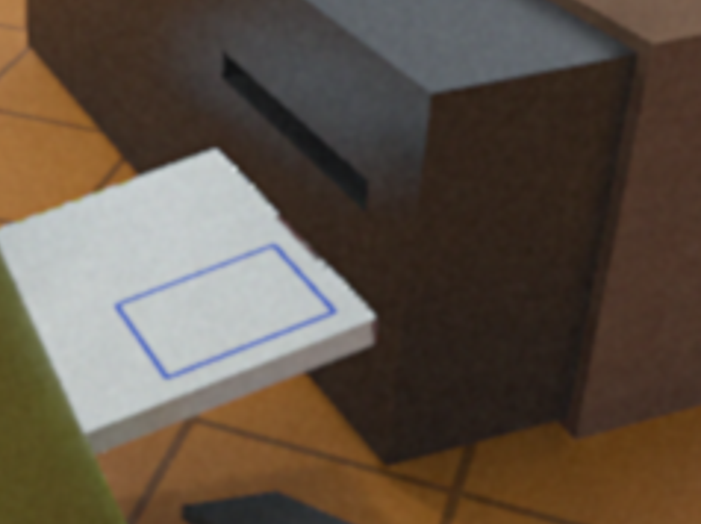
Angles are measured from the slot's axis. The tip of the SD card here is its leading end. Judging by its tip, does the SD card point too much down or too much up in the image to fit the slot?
up
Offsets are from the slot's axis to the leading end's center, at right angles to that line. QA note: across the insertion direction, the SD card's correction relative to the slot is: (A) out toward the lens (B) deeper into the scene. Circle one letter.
B
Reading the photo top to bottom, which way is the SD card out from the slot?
Toward the bottom
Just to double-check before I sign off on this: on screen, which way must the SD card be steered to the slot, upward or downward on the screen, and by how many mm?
Upward, 8.5 mm
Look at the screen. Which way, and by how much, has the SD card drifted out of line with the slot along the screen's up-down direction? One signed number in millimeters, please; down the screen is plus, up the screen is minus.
+8.5 mm
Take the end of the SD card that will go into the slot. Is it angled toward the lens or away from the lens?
Toward the lens
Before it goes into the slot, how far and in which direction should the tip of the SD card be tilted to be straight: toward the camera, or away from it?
6.1° away from the camera
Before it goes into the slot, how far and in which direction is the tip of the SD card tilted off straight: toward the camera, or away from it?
6.1° toward the camera
